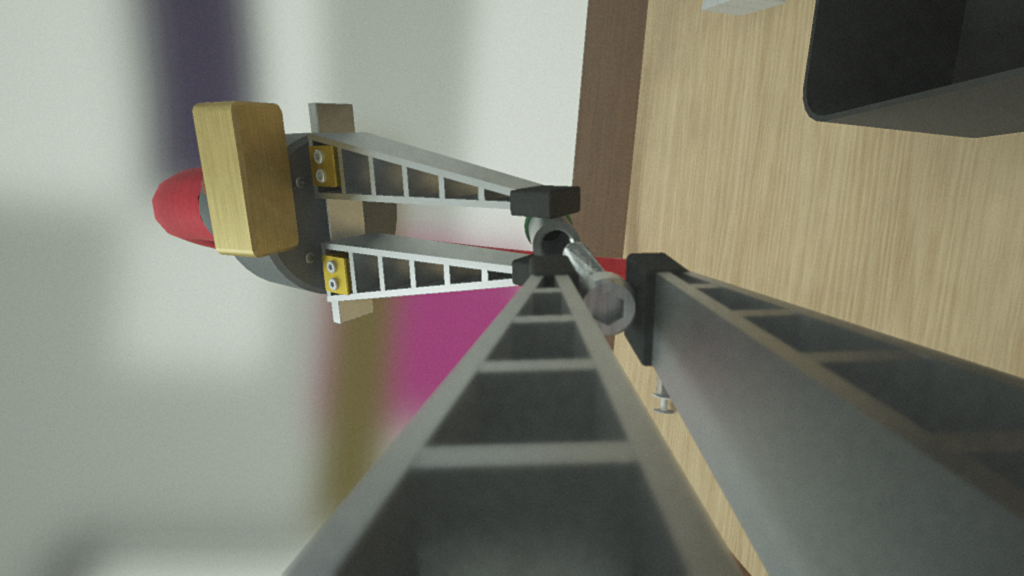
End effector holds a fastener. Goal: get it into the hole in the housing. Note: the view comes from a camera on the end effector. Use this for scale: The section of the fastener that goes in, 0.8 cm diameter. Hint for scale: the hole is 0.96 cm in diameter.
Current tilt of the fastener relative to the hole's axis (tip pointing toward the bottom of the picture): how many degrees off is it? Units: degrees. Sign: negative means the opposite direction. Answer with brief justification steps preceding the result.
Tip at [575, 254]
50 mm back along its center line: [605, 304]
If it were straight, that would be at [605, 304]
The difference has a component of 0.0 px toward the top of the picture
At about 4.65 px/mm, that's 0.0 / 4.65 = 0.0 mm
Its back end leans asin(0.0 / 50) = 0° that way
Answer: 0
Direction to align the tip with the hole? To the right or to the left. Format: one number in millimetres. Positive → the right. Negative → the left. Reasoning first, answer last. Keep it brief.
Tip at [575, 254], hole at [556, 245]
Gap along the axis ≈ 15.4 mm
Pushed straight in, it lands at [570, 244]
Its miss has a component of 13.5 px to the right
Scale that way ≈ 3.1 px/mm
Offset = 13.5 / 3.1 = 4.4 mm
Answer: -4.4
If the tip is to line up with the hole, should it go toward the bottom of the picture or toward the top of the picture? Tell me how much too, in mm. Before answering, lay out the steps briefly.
Tip at [575, 254], hole at [556, 245]
Gap along the axis ≈ 15.4 mm
Pushed straight in, it lands at [570, 244]
Its miss has a component of 0.7 px toward the top of the picture
Scale that way ≈ 3.06 px/mm
Offset = 0.7 / 3.06 = 0.2 mm
Answer: 0.2 mm down
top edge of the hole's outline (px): [556, 230]
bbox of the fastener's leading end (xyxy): [562, 241, 588, 266]
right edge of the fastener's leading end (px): [588, 254]
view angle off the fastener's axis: 14°
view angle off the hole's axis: 12°
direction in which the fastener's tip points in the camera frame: [-0.01, -0.27, 0.96]
